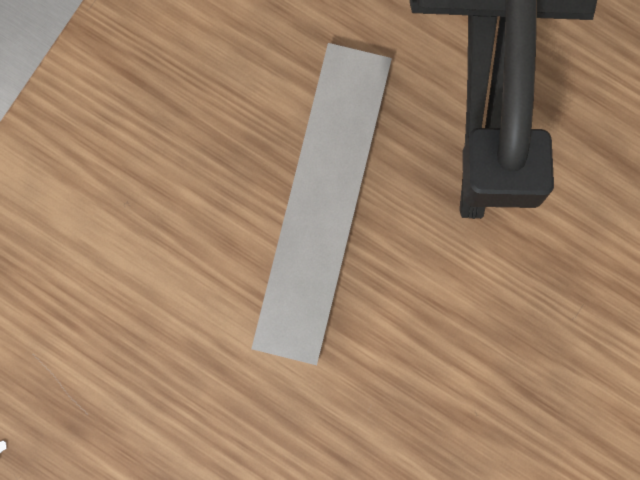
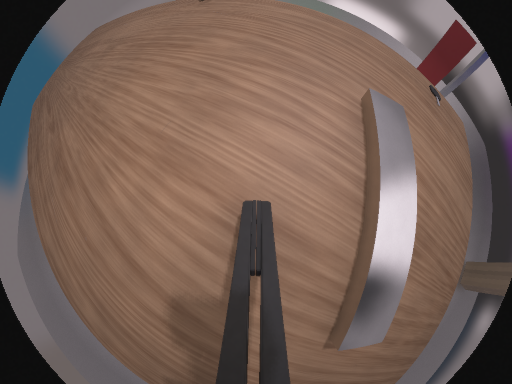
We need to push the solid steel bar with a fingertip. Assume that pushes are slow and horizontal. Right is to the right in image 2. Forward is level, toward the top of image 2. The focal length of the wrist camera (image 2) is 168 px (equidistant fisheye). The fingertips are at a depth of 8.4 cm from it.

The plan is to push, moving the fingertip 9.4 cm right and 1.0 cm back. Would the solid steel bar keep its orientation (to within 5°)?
No
